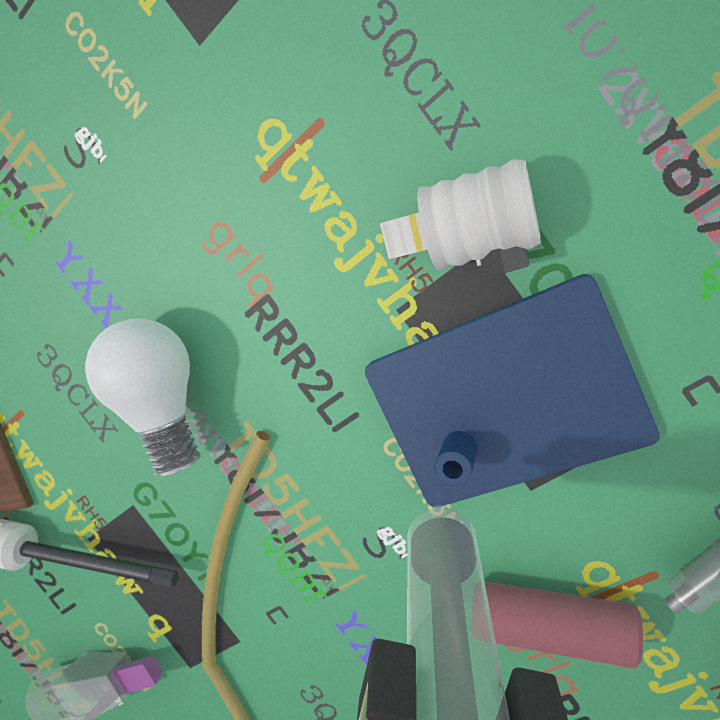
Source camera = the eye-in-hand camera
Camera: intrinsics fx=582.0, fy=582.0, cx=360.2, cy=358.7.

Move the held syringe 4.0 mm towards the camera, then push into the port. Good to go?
No. Tilt the held syringe's back end 12° left, pivoting on its tip. Then make that move, and slide it straight in.
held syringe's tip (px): [439, 510]
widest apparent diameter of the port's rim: 21 px
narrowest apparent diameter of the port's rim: 18 px
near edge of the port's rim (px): [455, 461]
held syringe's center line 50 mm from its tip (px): [452, 659]
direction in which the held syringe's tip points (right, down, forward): [0.08, -0.30, 0.95]
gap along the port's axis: 16.6 mm
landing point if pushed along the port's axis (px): [448, 481]
